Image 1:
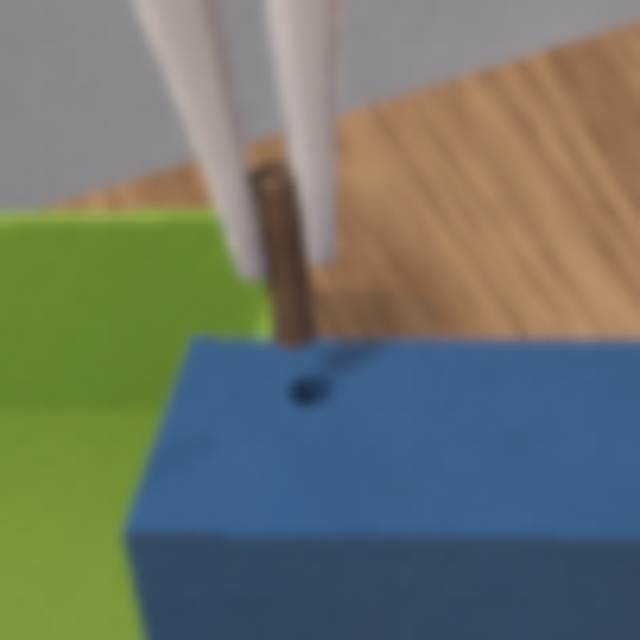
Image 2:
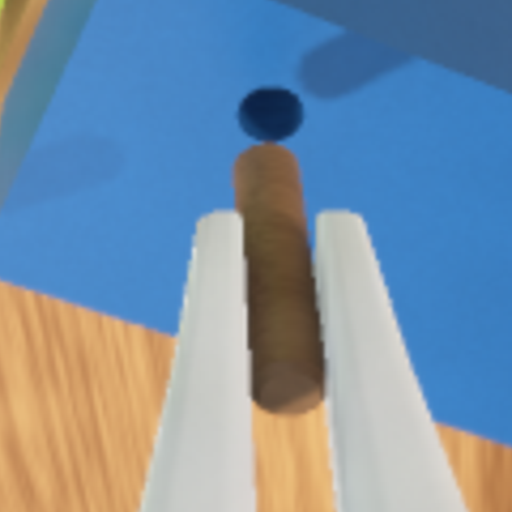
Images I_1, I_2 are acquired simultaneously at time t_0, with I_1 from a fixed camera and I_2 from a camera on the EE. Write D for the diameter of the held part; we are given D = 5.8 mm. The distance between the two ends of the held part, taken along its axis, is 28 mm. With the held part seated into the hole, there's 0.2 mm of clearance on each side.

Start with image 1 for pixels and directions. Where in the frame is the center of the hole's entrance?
[312, 390]

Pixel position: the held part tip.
[296, 339]

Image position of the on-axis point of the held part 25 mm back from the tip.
[274, 188]

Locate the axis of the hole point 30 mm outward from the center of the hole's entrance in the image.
[279, 210]

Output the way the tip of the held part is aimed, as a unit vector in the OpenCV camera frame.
[0.01, 0.83, 0.56]

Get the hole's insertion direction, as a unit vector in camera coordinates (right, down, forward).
[0.05, 0.83, 0.56]

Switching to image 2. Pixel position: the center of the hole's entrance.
[270, 114]

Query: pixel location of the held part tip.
[265, 165]

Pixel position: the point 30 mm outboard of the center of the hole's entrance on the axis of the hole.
[285, 336]

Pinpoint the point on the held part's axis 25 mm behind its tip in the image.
[287, 367]

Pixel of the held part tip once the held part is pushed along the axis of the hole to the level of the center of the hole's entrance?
[262, 110]

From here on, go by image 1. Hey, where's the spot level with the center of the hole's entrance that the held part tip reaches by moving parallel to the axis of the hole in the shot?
[305, 389]

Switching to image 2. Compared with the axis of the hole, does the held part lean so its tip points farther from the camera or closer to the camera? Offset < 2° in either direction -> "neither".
neither

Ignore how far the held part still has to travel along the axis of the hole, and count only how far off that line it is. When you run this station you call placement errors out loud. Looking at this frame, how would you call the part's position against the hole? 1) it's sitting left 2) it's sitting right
1

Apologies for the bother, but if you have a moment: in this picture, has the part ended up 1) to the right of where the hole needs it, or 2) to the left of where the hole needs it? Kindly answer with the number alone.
2

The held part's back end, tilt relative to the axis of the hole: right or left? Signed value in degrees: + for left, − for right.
-2

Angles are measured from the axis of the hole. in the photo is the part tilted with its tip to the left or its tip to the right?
left

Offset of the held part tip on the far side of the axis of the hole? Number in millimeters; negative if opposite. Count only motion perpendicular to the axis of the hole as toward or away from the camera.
-0.5

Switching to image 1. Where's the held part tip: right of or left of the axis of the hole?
Left
